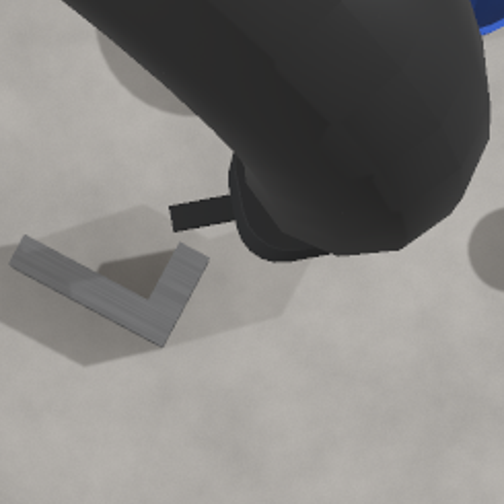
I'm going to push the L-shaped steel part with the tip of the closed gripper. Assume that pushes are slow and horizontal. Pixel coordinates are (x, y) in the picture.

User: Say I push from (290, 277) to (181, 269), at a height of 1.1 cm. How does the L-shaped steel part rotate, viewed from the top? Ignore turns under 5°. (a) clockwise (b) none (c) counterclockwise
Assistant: c
